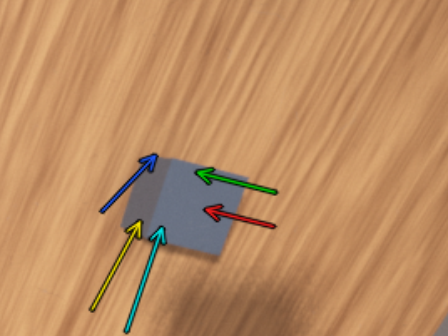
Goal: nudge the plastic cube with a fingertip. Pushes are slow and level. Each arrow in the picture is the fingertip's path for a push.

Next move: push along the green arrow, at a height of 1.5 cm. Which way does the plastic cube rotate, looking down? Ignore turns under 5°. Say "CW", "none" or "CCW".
CCW
